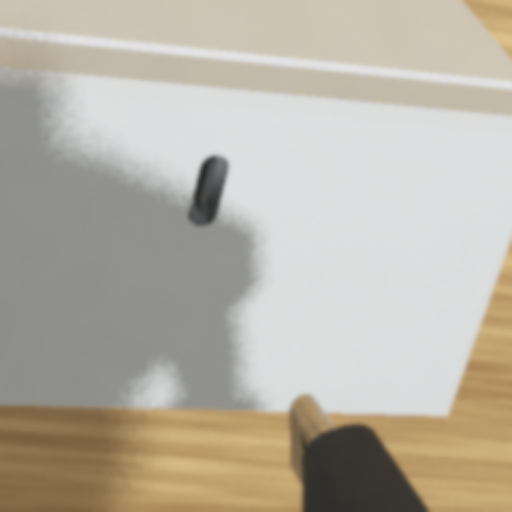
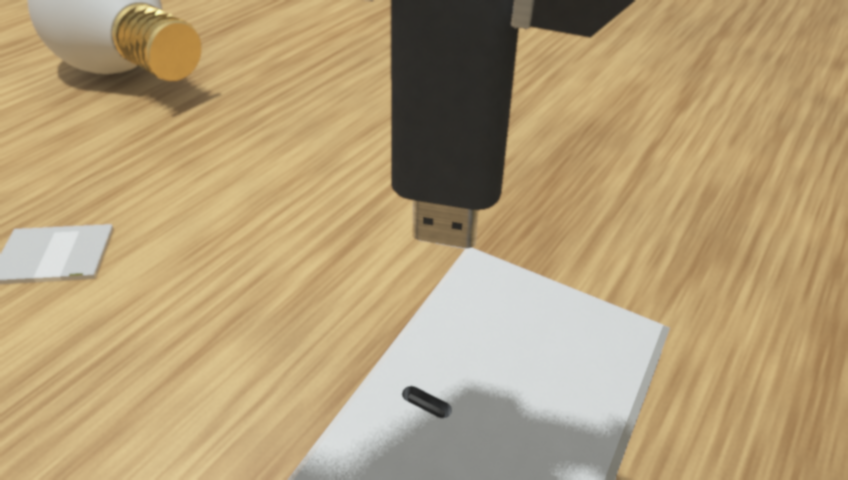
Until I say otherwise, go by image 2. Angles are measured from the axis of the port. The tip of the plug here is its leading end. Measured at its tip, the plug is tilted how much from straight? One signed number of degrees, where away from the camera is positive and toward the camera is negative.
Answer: -9°
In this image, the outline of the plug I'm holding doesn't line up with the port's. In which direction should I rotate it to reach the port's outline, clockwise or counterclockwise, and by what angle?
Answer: Clockwise, 14°.
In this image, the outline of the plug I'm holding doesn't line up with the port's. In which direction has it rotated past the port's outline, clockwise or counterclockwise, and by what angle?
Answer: Counterclockwise, 14°.
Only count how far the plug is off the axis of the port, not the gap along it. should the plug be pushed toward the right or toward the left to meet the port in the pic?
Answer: toward the left
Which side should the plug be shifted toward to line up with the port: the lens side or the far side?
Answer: the lens side
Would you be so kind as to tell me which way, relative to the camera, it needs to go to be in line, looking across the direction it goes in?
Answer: Toward the camera
